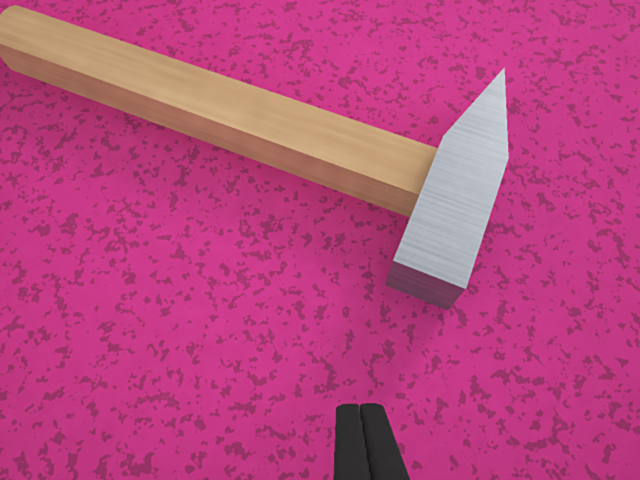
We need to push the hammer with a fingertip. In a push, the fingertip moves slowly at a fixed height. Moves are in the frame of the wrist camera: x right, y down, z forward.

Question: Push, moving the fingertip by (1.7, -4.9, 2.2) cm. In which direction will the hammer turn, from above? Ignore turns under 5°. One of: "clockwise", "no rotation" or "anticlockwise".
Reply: no rotation

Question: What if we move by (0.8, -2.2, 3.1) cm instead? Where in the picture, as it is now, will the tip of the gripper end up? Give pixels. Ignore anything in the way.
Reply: (374, 315)

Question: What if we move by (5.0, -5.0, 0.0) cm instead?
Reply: (530, 236)

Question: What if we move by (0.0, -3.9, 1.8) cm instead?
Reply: (354, 270)

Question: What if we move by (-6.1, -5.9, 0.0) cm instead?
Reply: (148, 203)
